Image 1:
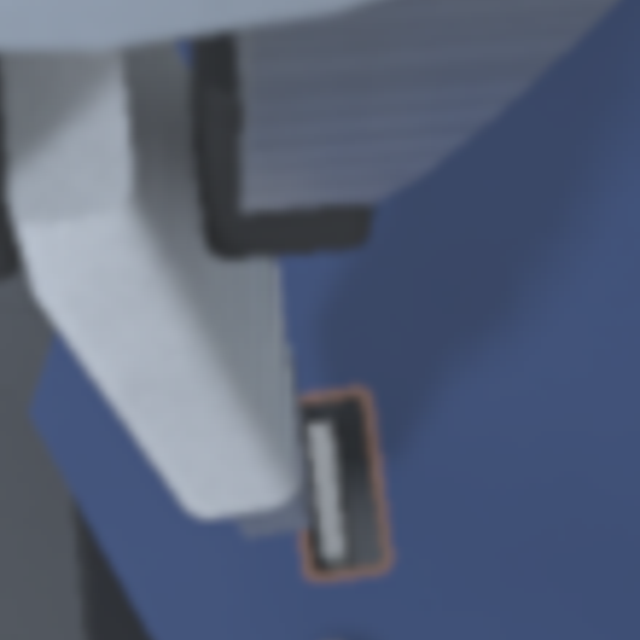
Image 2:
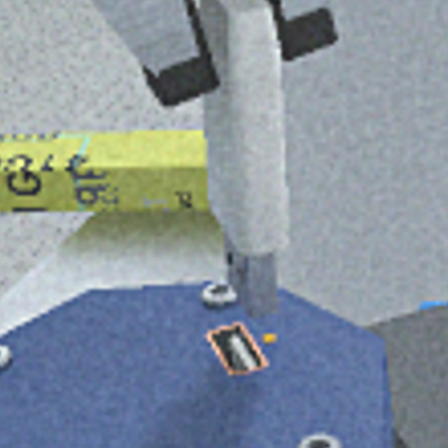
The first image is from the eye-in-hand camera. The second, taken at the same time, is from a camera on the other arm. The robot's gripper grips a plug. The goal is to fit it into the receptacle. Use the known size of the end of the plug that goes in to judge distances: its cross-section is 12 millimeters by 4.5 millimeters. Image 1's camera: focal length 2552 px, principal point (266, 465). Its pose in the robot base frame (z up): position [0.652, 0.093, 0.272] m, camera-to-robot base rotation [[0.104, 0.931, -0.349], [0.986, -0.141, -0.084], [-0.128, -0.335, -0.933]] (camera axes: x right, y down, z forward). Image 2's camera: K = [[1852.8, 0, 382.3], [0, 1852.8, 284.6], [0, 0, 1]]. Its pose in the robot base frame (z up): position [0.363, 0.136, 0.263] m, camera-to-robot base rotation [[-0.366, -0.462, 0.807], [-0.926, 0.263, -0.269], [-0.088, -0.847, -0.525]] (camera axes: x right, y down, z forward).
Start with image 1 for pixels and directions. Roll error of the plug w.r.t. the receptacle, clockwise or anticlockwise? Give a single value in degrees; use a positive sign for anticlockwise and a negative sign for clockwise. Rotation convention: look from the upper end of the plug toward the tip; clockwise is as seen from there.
0
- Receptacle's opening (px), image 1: (338, 483)
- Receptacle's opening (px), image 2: (236, 349)
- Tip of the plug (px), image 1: (271, 447)
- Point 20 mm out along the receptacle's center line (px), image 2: (218, 235)
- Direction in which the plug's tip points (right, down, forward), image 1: [0.20, 0.34, 0.92]
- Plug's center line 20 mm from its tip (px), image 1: (200, 325)
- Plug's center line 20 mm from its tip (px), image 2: (245, 179)
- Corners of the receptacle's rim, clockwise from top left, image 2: (209, 333), (239, 325), (264, 365), (233, 374)
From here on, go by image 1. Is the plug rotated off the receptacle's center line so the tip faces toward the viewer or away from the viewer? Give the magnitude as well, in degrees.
2° toward
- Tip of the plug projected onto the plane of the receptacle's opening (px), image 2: (258, 343)
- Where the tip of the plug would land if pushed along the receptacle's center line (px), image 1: (286, 489)
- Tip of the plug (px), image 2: (252, 297)
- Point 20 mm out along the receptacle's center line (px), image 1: (304, 375)
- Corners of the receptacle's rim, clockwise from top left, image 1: (292, 404), (363, 394), (384, 565), (312, 575)
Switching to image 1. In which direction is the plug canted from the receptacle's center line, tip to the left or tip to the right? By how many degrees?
4° right
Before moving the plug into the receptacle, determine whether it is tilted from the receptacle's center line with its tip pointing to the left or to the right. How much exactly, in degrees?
4° right
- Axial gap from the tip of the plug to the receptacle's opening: 8.3 mm
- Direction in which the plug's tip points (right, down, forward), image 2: [0.01, 0.85, 0.52]
